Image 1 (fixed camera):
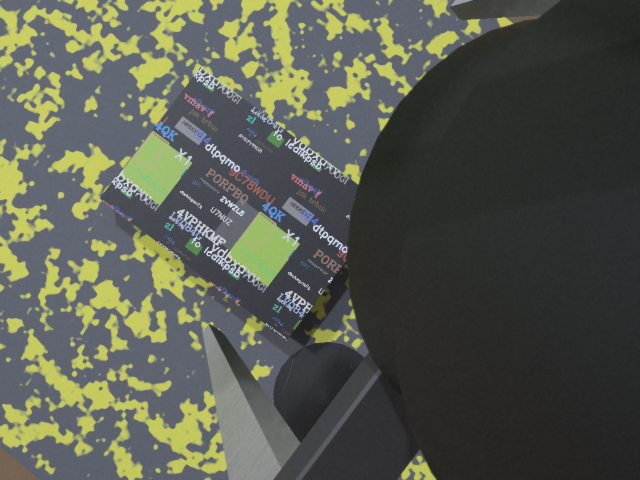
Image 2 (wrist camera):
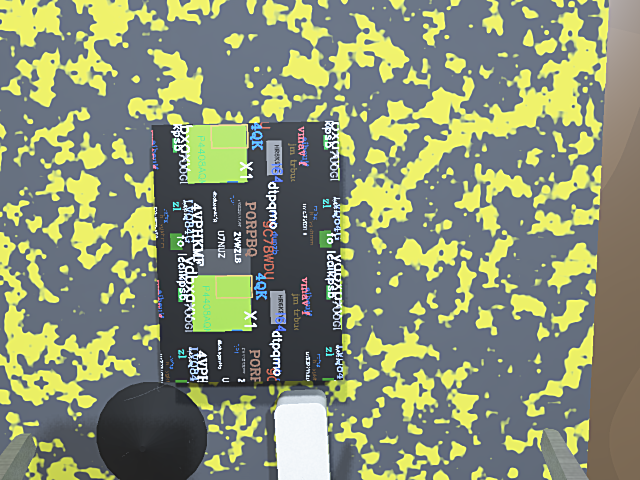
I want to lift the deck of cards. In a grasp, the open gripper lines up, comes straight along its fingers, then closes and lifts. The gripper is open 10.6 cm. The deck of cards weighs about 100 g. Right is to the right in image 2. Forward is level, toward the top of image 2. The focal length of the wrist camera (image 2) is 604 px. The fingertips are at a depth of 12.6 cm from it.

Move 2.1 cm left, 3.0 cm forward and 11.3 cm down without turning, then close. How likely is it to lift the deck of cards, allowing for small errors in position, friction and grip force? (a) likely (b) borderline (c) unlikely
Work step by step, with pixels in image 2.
Open fingertips: (118, 250) and (388, 246)
Their height above the table: 0.7 cm
Way in: clear.
The fingers overlap it by 1.4 cm from their tips.
Width at the pads: 6.8 cm
Once gripped, the pads press on it head-on.
Weight: about 100 g
Center of mass: (251, 251)
The pads can hold that.
Answer: a

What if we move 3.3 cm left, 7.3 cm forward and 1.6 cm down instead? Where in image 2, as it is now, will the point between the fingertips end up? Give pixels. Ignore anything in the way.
(143, 98)

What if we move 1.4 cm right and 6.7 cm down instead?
(346, 356)

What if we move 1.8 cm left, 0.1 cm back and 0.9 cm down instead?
(208, 426)

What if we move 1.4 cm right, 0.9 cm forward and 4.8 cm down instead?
(347, 342)

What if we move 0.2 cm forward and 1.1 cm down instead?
(289, 411)

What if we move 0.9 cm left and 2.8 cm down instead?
(260, 394)

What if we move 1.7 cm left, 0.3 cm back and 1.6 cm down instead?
(218, 423)
